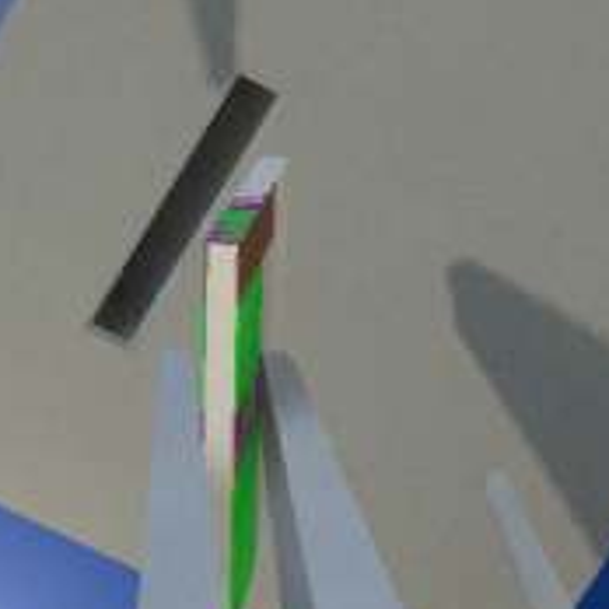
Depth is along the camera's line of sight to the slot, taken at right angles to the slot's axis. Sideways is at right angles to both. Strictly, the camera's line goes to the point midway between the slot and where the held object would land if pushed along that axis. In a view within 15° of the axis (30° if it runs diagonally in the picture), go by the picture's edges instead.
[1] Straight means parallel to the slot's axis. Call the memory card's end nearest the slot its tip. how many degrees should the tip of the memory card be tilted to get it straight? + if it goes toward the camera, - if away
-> +15°
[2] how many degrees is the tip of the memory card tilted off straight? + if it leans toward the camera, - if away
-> -15°
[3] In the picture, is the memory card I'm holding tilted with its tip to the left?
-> No
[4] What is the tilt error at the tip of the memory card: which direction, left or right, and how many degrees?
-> Right, 11°
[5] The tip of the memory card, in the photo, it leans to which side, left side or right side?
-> right
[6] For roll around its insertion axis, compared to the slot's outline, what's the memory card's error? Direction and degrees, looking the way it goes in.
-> Counterclockwise 30°
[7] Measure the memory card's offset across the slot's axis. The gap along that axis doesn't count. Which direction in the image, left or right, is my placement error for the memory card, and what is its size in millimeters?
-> Right, 2.4 mm
